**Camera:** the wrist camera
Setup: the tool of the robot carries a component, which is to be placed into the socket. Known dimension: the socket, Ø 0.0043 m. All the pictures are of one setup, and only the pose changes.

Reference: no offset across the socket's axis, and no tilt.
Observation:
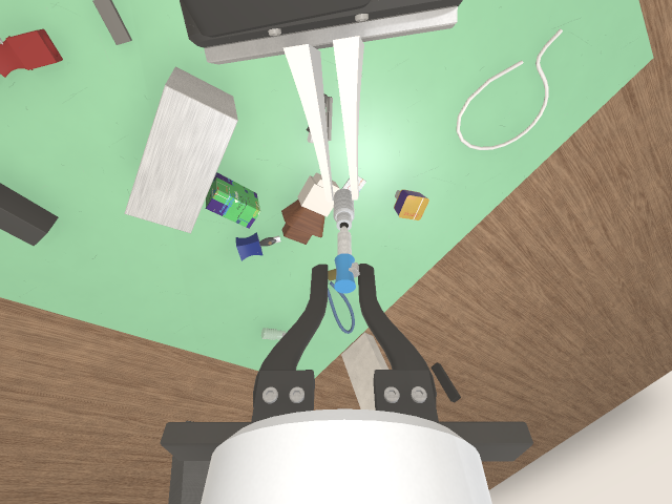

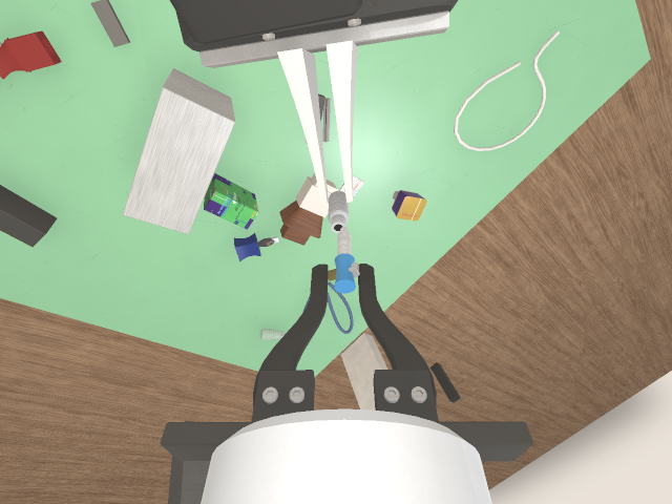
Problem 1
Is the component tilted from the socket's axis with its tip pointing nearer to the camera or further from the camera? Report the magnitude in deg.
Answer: 0°
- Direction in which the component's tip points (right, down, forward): [0.01, -0.70, 0.71]

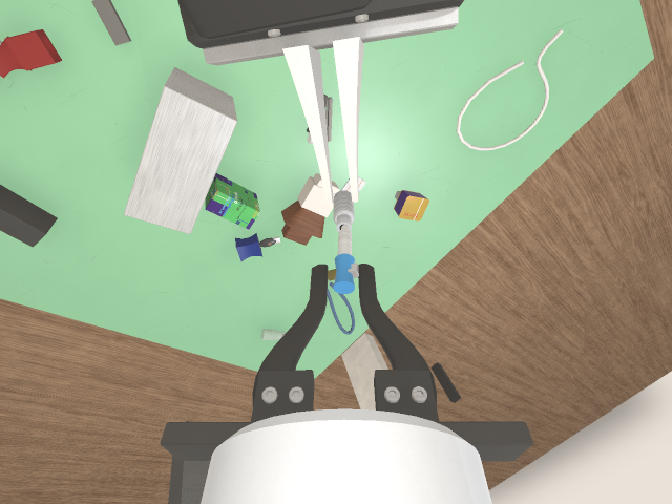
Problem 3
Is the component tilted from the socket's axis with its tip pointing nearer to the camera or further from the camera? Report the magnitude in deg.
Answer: 3° nearer
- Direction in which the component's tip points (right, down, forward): [0.03, -0.74, 0.67]

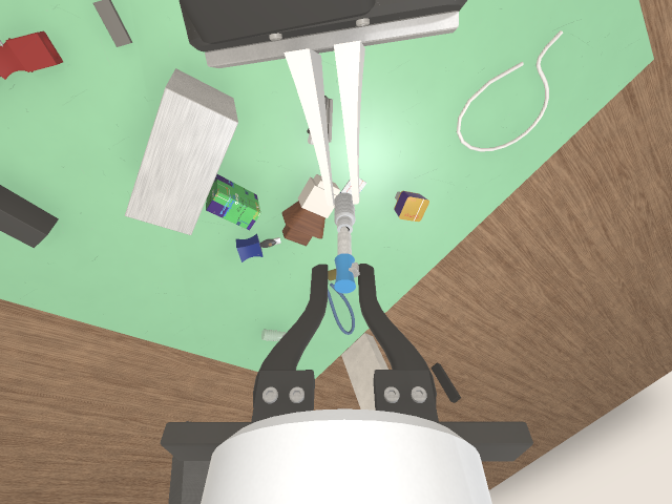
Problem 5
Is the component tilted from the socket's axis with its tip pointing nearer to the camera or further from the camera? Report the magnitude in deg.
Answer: 0°
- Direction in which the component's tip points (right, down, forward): [0.01, -0.70, 0.71]

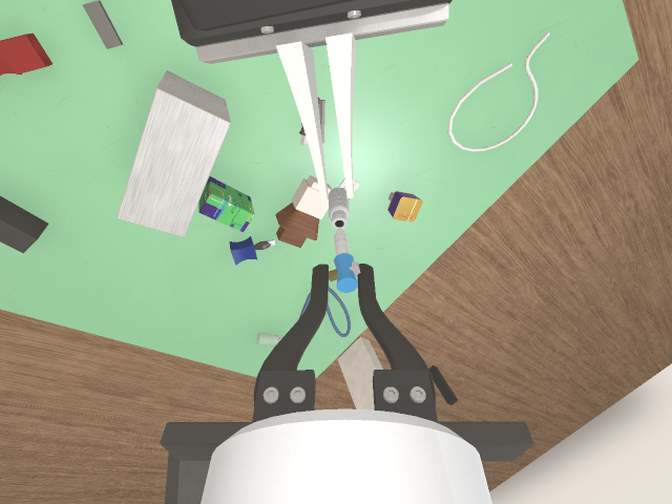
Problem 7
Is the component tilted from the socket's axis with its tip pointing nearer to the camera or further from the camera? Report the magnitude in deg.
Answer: 2° further
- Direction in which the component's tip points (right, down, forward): [-0.08, -0.66, 0.75]

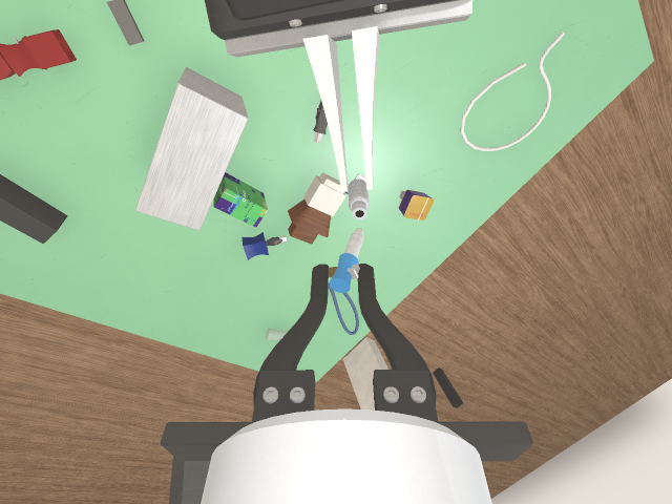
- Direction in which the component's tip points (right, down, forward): [0.28, -0.67, 0.69]

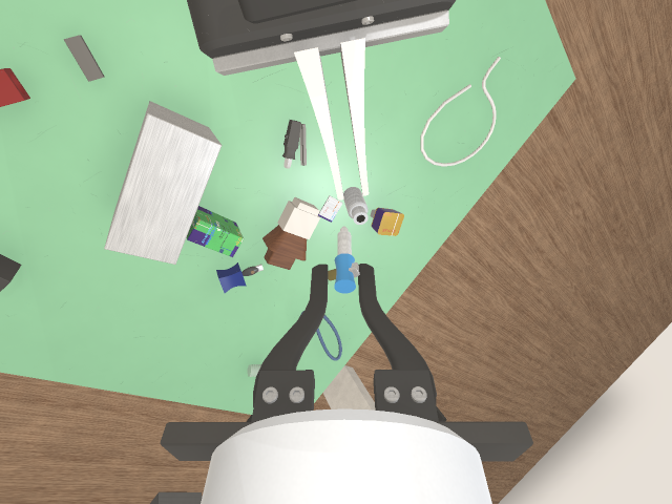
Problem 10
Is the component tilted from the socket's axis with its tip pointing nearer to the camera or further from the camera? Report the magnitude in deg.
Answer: 3° nearer
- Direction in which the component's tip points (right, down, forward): [0.01, -0.70, 0.71]
